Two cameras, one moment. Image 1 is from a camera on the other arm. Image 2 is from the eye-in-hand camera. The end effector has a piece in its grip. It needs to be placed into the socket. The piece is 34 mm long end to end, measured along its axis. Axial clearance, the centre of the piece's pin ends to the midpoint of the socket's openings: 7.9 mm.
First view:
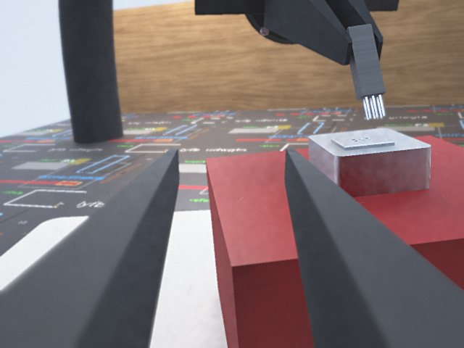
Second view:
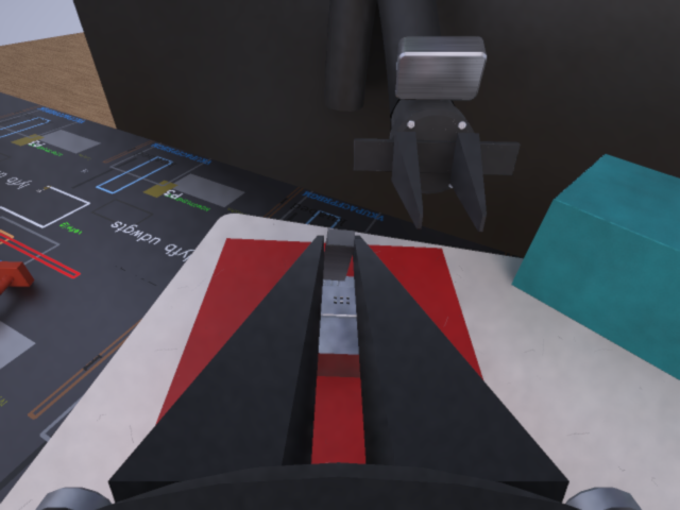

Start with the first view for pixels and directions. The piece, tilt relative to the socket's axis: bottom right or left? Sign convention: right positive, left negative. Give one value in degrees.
11

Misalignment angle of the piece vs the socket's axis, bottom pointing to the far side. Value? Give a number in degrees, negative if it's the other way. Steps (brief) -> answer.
If it were straight, the piece would be seen about 80° from end-on
It's seen about 99° from end-on
Its top leans 99 - 80 = 19° to the far side, so its bottom points to the near side
So: -19
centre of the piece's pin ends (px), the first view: [375, 117]
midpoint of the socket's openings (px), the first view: [361, 139]
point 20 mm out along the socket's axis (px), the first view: [361, 84]
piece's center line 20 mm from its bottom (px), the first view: [364, 64]
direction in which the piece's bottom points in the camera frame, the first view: [0.17, 0.98, -0.09]
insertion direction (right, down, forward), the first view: [0.08, 0.96, 0.27]
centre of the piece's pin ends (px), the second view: [331, 281]
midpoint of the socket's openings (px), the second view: [341, 300]
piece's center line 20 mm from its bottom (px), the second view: [336, 258]
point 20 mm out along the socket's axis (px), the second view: [344, 262]
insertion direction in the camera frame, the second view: [-0.05, 0.76, 0.65]
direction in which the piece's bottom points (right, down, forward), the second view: [-0.11, 0.47, 0.88]
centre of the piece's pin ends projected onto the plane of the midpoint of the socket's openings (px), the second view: [330, 295]
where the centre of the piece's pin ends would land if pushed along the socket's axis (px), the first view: [375, 139]
